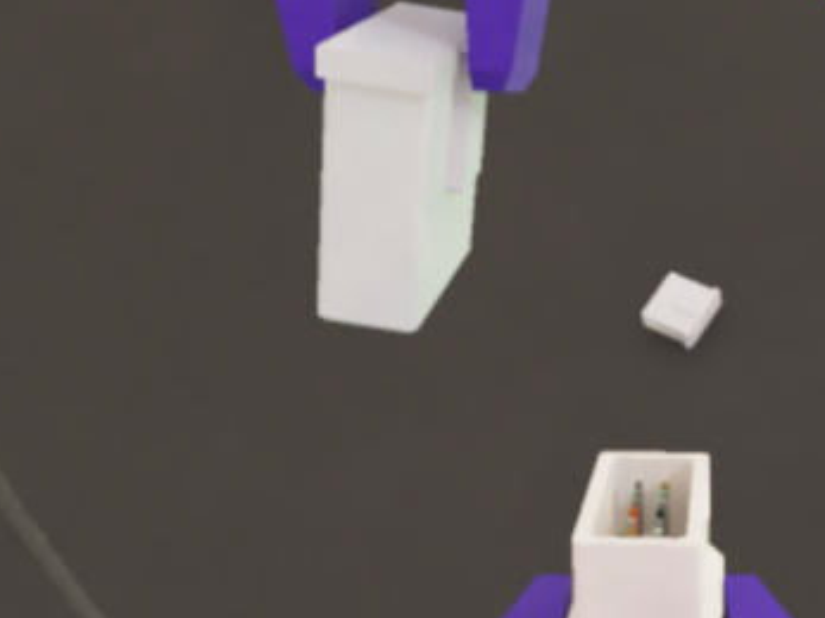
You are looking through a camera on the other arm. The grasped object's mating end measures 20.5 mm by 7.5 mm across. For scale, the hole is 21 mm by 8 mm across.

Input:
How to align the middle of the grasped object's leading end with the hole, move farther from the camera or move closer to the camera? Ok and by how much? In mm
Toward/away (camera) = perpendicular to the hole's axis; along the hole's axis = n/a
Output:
farther, 2 mm
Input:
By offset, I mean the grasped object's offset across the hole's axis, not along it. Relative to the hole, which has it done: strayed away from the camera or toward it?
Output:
toward
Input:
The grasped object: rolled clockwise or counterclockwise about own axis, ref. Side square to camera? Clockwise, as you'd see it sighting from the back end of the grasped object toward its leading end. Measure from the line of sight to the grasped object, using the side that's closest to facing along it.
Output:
clockwise
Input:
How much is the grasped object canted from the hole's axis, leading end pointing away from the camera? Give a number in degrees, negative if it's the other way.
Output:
10
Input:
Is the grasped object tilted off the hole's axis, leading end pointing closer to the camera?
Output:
no
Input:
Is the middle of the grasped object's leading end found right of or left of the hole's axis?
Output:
left
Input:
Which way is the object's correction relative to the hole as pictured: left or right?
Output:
Right
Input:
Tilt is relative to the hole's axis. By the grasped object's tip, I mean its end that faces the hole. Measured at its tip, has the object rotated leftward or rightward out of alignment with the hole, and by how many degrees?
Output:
Leftward, 8°
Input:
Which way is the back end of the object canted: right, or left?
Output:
It's canted right.
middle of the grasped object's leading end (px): [399, 281]
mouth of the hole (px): [646, 494]
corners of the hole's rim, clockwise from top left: [613, 456], [695, 458], [687, 539], [589, 537]
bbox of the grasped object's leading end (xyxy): [315, 236, 470, 335]
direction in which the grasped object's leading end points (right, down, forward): [-0.14, 0.88, 0.44]
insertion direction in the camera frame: [0.00, 0.96, 0.30]
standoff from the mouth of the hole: 20 mm
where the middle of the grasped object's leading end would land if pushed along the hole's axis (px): [413, 510]
